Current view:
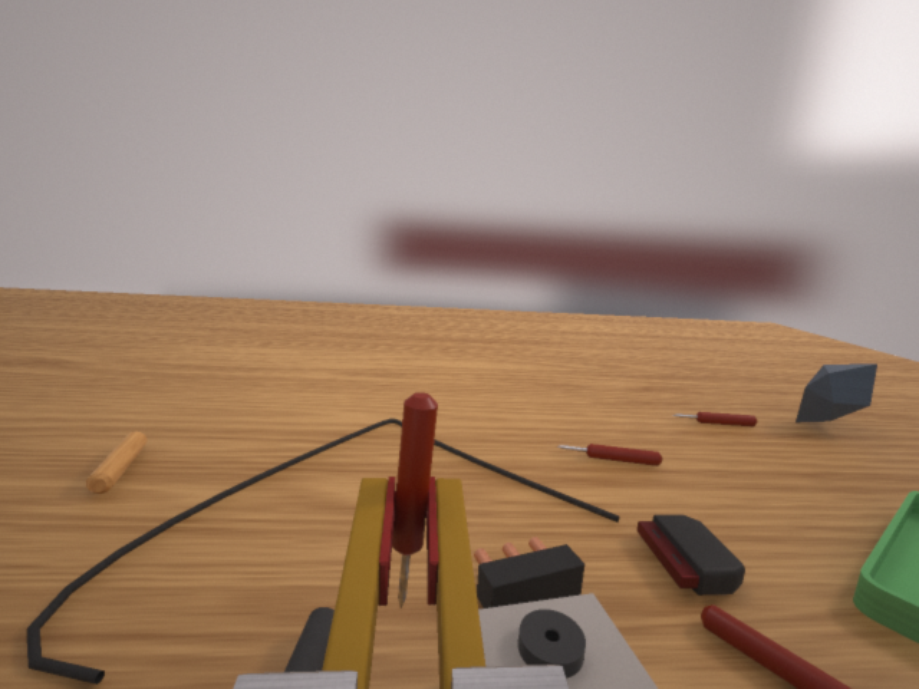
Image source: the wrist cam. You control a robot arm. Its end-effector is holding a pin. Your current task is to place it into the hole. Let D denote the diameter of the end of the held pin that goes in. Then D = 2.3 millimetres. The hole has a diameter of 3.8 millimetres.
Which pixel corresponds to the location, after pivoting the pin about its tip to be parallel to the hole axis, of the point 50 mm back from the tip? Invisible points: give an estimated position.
(407, 434)
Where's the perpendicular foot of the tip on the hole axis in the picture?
(552, 630)
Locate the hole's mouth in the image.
(552, 634)
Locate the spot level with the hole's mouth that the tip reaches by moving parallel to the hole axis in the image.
(400, 612)
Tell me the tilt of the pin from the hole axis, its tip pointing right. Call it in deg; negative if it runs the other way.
-3
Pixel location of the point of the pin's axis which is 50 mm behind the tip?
(417, 434)
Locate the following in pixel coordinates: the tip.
(401, 608)
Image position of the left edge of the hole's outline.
(544, 633)
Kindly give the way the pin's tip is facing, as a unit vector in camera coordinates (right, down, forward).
[-0.11, 0.97, 0.20]
